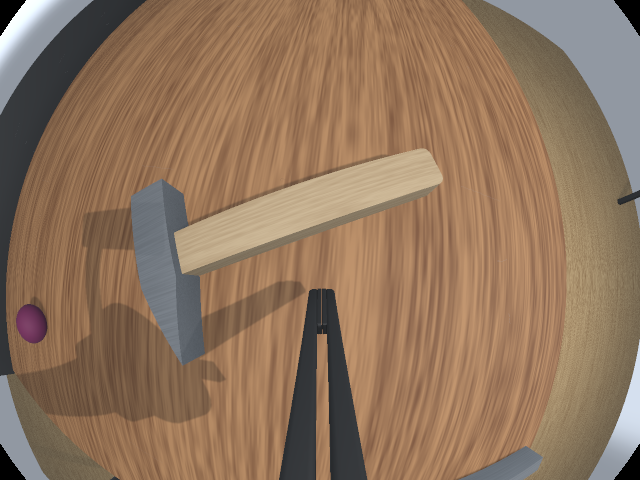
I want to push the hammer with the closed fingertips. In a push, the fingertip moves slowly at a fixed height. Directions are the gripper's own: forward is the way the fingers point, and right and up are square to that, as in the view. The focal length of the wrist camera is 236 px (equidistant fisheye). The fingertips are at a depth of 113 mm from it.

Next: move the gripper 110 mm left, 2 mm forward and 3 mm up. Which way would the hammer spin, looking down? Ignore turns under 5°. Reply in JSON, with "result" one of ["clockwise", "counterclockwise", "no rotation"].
{"result": "clockwise"}

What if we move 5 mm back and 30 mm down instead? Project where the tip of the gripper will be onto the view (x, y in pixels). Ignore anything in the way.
(322, 339)

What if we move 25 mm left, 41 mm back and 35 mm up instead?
(230, 288)
